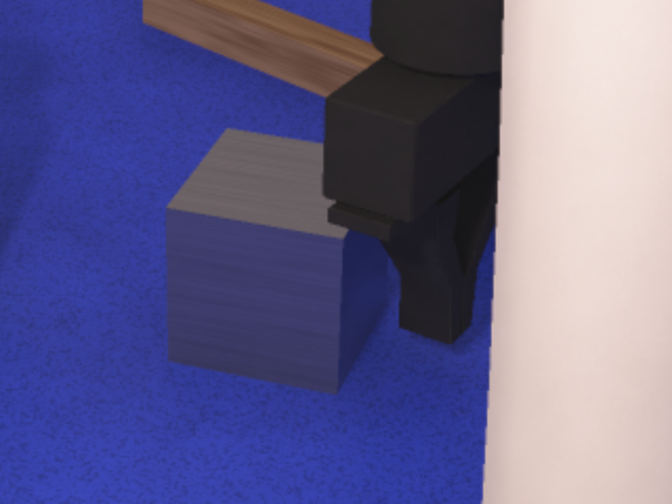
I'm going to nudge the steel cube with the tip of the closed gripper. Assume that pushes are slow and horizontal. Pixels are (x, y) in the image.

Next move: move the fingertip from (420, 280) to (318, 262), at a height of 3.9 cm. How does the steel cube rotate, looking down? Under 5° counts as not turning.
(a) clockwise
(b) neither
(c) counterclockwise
a

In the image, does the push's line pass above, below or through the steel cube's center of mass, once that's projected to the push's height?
Below it

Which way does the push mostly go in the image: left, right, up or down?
left
